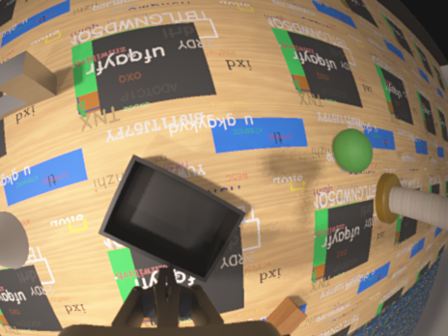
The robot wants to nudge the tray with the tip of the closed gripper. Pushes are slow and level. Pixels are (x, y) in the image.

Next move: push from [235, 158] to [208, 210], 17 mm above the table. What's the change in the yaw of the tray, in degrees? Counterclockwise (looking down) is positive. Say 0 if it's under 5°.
-18

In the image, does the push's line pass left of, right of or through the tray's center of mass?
Right of it

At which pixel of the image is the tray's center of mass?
[171, 217]

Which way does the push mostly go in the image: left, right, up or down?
down
